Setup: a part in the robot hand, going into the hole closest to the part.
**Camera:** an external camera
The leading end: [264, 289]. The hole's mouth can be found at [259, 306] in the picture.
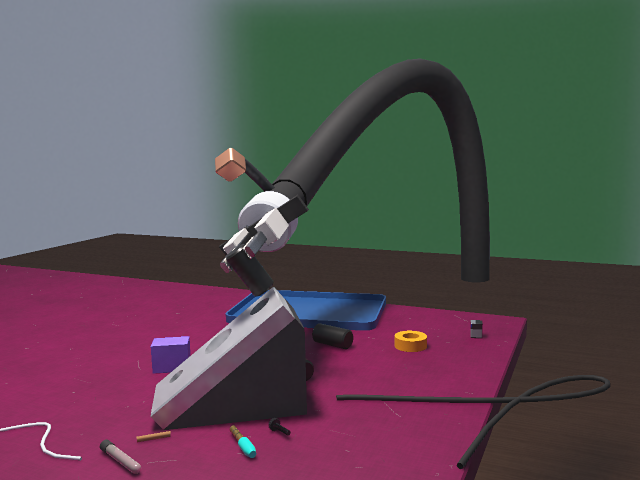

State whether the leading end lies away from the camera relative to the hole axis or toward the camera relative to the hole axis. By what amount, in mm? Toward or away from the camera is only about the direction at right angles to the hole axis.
Hard to tell from this view: somewhere between 2.0 mm toward and 15.0 mm away. I'd look again from closer, or from another side.
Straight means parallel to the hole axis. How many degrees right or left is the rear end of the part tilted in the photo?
3.4° right.
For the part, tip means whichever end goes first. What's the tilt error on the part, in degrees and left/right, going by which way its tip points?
3.4° left
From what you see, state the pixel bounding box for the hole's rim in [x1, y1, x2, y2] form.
[250, 297, 269, 315]
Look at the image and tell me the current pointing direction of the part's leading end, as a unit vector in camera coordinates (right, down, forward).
[0.58, 0.79, 0.20]
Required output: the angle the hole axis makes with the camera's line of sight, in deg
74.5 degrees
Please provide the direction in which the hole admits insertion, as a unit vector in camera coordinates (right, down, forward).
[0.61, 0.75, 0.24]
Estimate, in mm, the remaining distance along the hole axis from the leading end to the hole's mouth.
8.3 mm
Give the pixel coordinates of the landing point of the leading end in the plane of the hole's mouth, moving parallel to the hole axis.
[269, 295]
